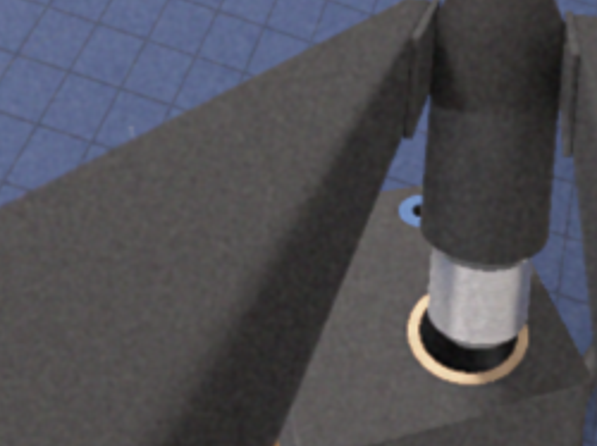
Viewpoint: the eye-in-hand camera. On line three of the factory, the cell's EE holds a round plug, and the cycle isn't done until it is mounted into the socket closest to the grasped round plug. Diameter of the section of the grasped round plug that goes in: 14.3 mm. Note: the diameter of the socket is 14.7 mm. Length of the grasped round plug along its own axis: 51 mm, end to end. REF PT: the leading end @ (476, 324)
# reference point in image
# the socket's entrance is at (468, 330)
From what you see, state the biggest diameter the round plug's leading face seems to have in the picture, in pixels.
70 px
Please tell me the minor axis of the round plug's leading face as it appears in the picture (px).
46 px
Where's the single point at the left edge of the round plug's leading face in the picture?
(441, 320)
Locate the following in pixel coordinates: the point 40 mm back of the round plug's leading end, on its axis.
(498, 45)
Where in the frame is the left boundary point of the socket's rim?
(418, 324)
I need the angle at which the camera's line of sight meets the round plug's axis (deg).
57°
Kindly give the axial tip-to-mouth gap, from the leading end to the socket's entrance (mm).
3.3 mm
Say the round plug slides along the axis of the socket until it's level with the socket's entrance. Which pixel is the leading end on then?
(474, 344)
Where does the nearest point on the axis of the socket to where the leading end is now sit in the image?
(469, 310)
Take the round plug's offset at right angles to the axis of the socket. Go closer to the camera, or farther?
Farther.
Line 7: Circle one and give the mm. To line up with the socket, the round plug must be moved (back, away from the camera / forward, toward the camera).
Back, away from the camera, 2.4 mm
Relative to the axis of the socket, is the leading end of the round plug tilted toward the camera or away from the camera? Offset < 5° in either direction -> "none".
toward
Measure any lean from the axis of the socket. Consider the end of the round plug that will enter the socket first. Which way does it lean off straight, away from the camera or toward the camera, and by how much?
Toward the camera, 10°
